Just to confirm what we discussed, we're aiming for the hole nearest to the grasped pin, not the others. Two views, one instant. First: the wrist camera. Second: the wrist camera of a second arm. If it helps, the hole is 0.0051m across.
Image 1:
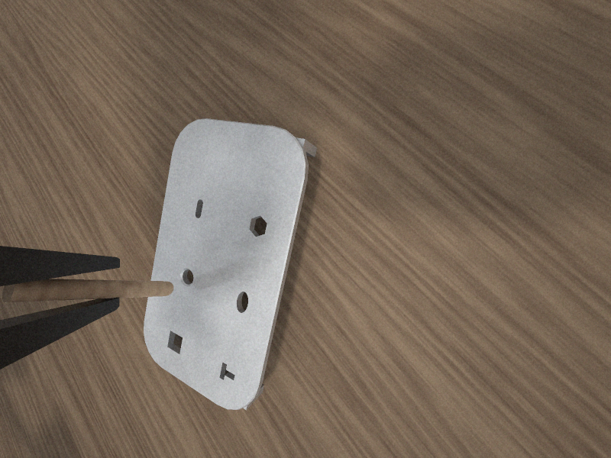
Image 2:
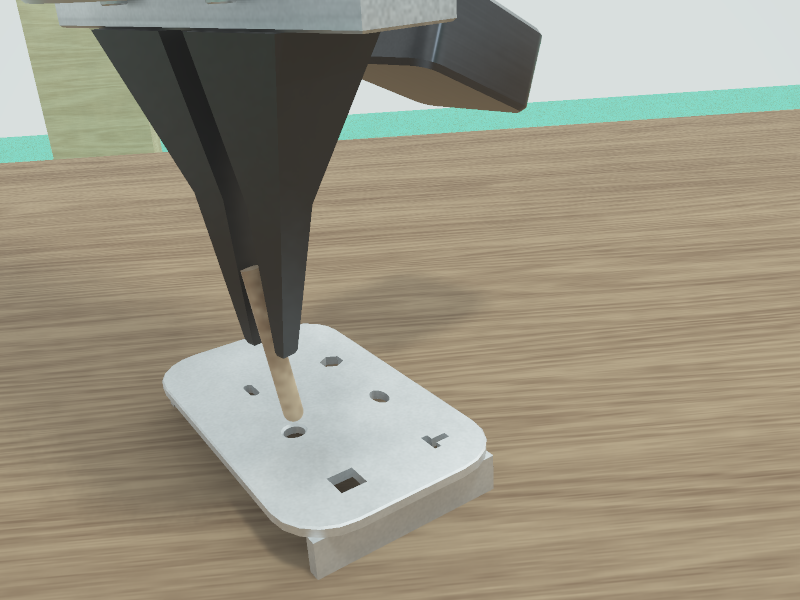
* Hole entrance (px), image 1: (186, 277)
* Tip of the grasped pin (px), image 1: (171, 288)
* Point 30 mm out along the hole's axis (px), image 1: (77, 302)
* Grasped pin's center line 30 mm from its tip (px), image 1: (51, 289)
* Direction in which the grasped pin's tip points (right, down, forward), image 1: [0.40, 0.21, 0.89]
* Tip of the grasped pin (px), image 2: (295, 420)
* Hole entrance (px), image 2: (294, 430)
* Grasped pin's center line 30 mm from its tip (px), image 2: (259, 296)
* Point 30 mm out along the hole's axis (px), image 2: (279, 313)
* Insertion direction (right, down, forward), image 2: [0.05, 0.91, 0.40]
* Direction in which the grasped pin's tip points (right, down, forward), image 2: [0.23, 0.94, 0.27]
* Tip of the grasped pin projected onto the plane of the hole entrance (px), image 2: (298, 437)
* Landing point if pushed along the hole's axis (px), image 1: (183, 285)

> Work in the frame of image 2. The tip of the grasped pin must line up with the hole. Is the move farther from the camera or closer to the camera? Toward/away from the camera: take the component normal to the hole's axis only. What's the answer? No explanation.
Farther

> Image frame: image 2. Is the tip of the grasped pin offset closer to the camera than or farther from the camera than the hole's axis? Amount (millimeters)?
Closer, 3.1 mm

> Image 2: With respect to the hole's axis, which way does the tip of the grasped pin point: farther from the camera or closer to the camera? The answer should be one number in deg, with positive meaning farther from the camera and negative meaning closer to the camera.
-9

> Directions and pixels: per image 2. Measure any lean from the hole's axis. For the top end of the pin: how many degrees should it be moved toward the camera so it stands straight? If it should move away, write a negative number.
+9°

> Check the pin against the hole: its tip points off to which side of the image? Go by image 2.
Right

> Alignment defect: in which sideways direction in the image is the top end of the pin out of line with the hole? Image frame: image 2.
Left

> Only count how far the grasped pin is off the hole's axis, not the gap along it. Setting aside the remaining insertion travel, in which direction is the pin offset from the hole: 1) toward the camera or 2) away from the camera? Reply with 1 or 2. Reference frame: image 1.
2
